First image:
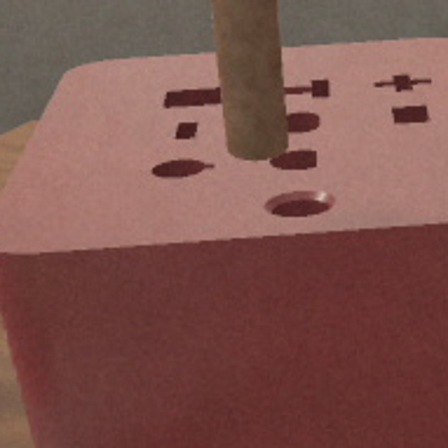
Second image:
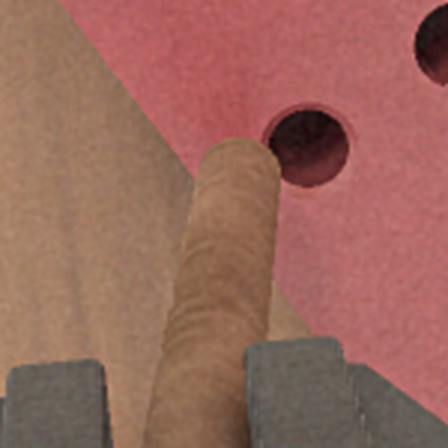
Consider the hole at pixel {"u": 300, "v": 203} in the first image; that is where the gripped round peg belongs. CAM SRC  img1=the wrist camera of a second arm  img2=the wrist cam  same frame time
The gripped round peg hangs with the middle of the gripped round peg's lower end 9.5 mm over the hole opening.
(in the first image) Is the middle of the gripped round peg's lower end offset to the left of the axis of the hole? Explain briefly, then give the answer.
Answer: Tip at (257, 146), hole at (300, 203)
Gap along the axis ≈ 9.5 mm
Pushed straight in, it lands at (266, 222)
Its miss has a component of 35.2 px to the left
Scale that way ≈ 7.69 px/mm
Offset = 35.2 / 7.69 = 4.6 mm
=> Yes

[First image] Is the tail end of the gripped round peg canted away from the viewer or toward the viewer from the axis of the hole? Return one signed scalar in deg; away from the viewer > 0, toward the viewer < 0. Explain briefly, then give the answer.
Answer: Tip at (257, 146)
10 mm back along its center line: (249, 64)
If it were straight, that would be at (247, 60)
The difference has a component of 3.2 px toward the viewer
At about 2.27 px/mm, that's 3.2 / 2.27 = 1.4 mm
Its tail end leans asin(1.4 / 10) = 8° that way, so its tip points away from the viewer
=> -8

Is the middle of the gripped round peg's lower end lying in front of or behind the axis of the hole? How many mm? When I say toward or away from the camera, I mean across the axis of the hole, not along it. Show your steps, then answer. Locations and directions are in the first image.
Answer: The first image: tip at (257, 146), hole at (300, 203)
The second image: tip at (239, 176), hole at (309, 151)
Let g be the gap along the axis, d the offset away from the first image's camera, and s the offset to the right in the first image
s ≈ -4.6 mm
In the first image it looks 7.1 mm out along the axis: 0.94 g + 0.34 d = 7.1
In the second image it looks -6.7 mm across the axis (right is positive): 0.94 d + 0.35 s = -6.7
Solving: g = 9.5 mm, d = -5.4 mm
=> In front, 5.4 mm

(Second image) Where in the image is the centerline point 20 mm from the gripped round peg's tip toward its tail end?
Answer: (226, 267)

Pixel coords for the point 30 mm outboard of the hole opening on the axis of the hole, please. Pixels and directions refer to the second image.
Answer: (341, 246)

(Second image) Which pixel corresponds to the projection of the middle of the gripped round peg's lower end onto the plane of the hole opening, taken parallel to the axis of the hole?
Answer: (234, 149)

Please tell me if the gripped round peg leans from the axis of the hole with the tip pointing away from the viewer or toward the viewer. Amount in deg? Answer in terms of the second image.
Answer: Toward, 4°

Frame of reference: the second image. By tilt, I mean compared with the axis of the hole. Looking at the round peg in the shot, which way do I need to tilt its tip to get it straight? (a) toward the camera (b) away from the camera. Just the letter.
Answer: b
